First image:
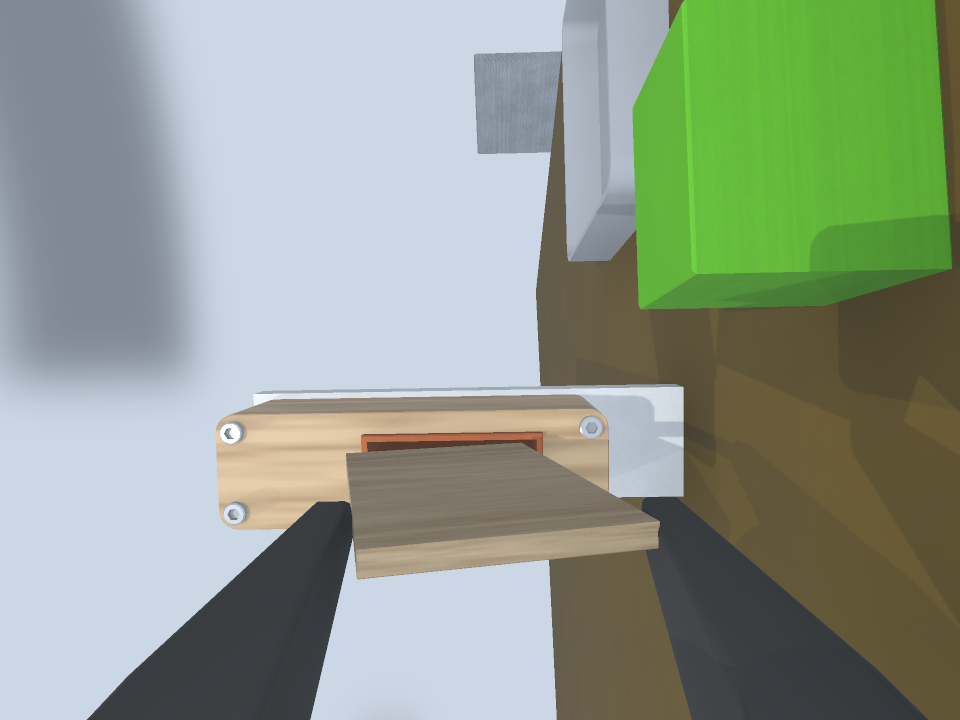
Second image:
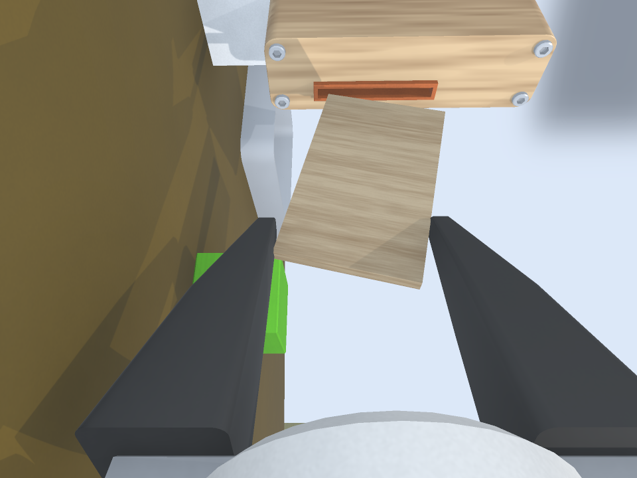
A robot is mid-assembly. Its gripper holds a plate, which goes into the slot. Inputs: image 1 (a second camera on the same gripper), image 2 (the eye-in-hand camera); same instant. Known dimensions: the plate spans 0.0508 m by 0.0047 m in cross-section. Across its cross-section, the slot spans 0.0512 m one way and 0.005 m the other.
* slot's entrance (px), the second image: [374, 93]
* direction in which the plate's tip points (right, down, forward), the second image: [0.24, -0.82, 0.52]
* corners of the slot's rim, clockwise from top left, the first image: [367, 442], [536, 439], [537, 455], [367, 458]
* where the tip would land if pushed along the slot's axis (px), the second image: [383, 92]
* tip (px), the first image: [436, 455]
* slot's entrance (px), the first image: [451, 448]
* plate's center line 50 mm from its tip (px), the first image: [473, 498]
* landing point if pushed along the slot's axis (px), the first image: [439, 449]
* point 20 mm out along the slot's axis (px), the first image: [447, 463]
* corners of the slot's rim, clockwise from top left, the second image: [317, 89], [433, 87], [430, 97], [317, 98]
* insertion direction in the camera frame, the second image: [0.00, -0.83, 0.55]
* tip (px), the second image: [385, 106]
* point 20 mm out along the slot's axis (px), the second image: [378, 123]

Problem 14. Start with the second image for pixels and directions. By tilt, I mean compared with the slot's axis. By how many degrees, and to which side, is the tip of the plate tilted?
14° to the right

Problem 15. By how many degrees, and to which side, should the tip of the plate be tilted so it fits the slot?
14° to the left
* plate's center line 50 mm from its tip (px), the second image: [363, 194]
